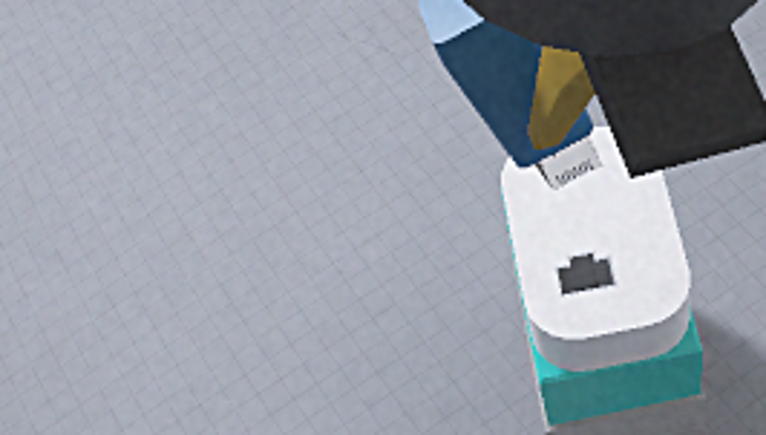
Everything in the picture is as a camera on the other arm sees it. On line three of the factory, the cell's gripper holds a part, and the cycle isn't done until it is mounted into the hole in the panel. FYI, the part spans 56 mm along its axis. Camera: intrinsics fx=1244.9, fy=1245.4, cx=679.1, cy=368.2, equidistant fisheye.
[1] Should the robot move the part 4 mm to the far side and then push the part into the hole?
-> No. That move goes the wrong way. Tilt the part's top 16 deg right, pivoting on its lower end. Turn it 9 deg clockwise, as seen from its top. Shift the part 4 mm to the near side. Then slide it straight in.
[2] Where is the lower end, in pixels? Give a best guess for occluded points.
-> [573, 166]
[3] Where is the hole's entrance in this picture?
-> [585, 276]
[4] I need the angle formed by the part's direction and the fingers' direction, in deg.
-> 29 deg
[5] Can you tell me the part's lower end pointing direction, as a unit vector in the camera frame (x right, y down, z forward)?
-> [0.26, 0.37, 0.89]
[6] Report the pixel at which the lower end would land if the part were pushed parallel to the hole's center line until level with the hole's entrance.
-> [585, 263]
